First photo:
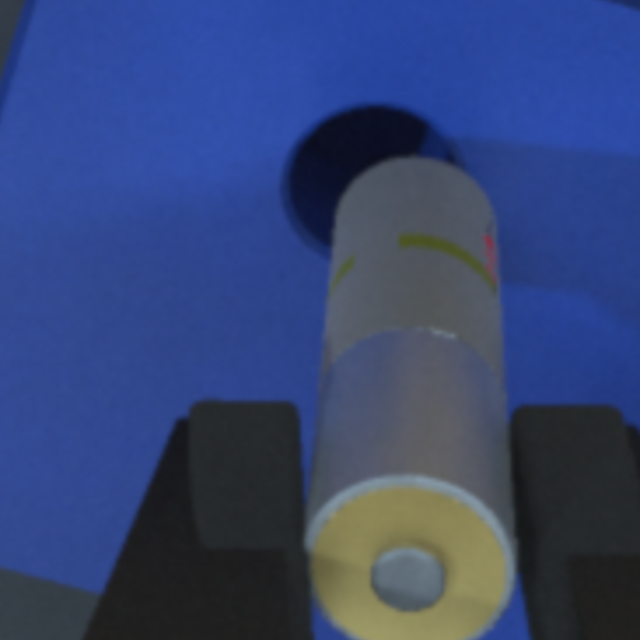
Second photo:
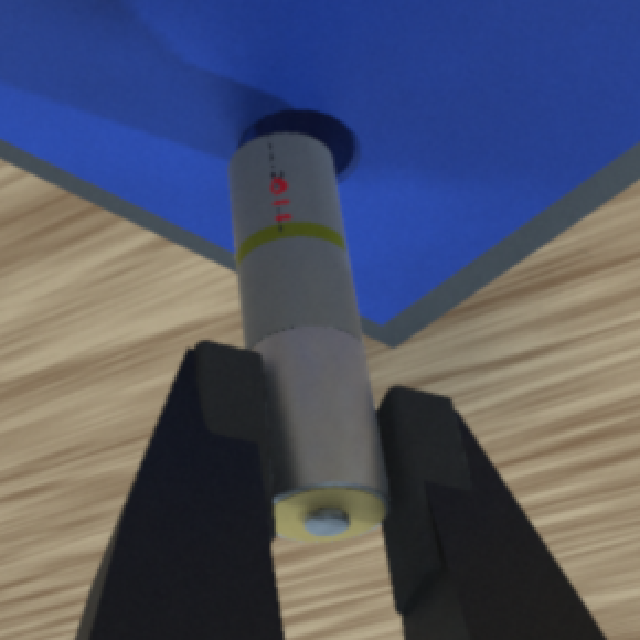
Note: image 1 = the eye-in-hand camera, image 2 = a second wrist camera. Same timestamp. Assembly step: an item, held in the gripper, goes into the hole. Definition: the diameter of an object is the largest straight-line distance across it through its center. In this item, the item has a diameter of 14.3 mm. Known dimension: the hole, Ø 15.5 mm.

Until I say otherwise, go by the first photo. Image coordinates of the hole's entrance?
(373, 186)

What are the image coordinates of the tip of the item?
(415, 228)

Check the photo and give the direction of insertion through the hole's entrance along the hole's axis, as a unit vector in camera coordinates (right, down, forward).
[0.03, -0.36, 0.93]

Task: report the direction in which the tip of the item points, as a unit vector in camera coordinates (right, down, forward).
[0.14, -0.34, 0.93]

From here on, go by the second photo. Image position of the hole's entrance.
(298, 152)

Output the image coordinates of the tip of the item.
(279, 165)

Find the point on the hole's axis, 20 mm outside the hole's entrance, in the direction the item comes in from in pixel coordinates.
(299, 265)

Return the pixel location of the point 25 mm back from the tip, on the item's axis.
(300, 321)

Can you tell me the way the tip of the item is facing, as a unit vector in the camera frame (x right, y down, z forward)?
[-0.03, -0.73, 0.68]

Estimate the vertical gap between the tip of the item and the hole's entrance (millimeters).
5.0

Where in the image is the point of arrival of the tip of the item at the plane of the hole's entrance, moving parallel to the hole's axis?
(280, 139)

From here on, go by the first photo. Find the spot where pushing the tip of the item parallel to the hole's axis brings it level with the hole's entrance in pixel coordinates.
(409, 202)

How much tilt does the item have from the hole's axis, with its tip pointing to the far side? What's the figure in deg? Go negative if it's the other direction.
3

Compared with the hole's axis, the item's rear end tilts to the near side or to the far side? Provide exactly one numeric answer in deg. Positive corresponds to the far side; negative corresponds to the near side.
-3

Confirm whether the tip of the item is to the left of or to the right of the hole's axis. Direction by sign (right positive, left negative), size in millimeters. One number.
2.9

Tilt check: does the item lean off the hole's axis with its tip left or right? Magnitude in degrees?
6° right

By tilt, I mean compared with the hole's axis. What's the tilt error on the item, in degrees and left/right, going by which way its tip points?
6° right

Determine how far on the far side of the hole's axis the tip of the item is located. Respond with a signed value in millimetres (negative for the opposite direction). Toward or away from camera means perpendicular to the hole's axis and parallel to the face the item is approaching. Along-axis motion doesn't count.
2.3

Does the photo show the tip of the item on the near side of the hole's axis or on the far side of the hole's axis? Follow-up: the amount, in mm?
2.3 mm to the far side
